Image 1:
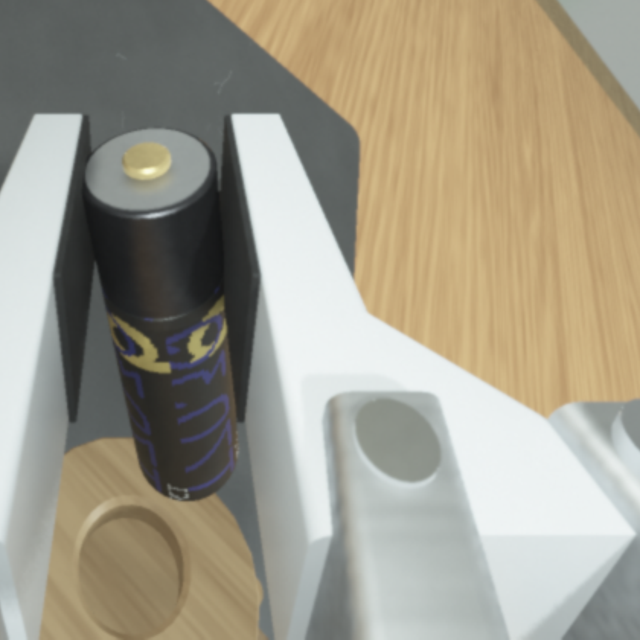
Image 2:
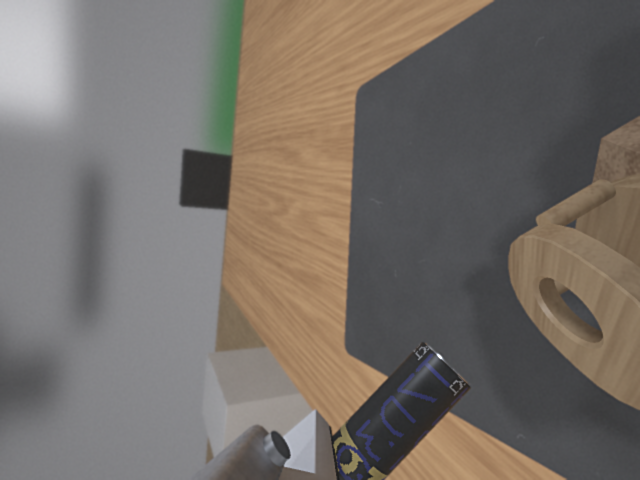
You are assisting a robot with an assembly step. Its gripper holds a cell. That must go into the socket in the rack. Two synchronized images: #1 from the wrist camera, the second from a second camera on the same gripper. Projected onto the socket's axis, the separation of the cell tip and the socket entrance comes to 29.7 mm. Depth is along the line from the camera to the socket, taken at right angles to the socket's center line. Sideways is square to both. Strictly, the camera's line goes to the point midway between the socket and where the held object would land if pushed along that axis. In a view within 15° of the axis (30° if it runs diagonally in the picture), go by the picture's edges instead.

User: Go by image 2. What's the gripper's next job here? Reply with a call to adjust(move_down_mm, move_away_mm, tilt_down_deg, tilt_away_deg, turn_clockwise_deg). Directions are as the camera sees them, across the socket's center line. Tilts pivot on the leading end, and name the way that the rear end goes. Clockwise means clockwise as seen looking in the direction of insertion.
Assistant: adjust(3.5, 0.3, -14, -8, 0)
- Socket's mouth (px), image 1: [132, 561]
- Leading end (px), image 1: [187, 446]
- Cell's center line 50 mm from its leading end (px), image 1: [147, 165]
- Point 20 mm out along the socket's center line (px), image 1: [153, 493]
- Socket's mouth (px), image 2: [564, 311]
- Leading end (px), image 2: [446, 363]
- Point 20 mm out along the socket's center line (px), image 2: [491, 355]
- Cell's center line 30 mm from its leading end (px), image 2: [358, 456]
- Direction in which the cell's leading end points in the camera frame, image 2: [0.69, -0.72, 0.01]
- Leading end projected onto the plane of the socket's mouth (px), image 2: [553, 298]
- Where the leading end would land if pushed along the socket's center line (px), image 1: [152, 552]

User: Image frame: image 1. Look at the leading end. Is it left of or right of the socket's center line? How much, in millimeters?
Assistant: Right, 2.5 mm

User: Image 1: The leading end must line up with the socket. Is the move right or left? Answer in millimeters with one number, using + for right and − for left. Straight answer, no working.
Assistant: -2.5
